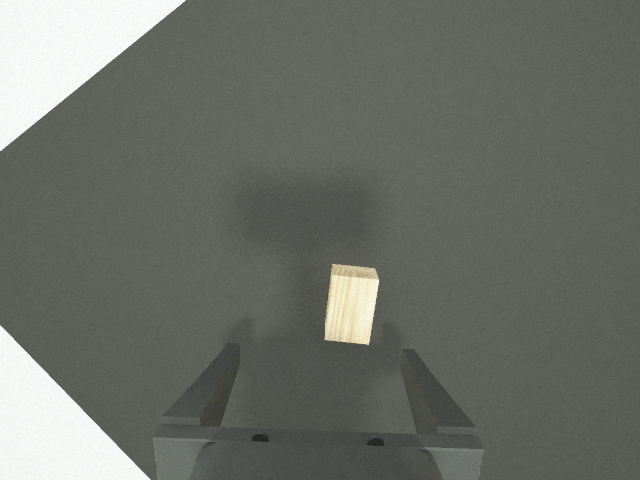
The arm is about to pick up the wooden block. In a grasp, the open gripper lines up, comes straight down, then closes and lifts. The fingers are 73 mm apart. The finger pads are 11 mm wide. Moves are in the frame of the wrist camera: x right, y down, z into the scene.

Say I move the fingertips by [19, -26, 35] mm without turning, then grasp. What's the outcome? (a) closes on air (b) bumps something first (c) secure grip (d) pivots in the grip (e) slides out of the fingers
c

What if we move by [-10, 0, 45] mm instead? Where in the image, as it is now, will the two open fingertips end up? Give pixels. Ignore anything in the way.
[239, 329] and [367, 333]

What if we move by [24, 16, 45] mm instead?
[298, 358] and [426, 362]

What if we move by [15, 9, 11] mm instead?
[275, 363] and [427, 369]

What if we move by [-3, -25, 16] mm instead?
[239, 292] and [387, 297]

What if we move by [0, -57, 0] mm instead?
[239, 226] and [401, 231]
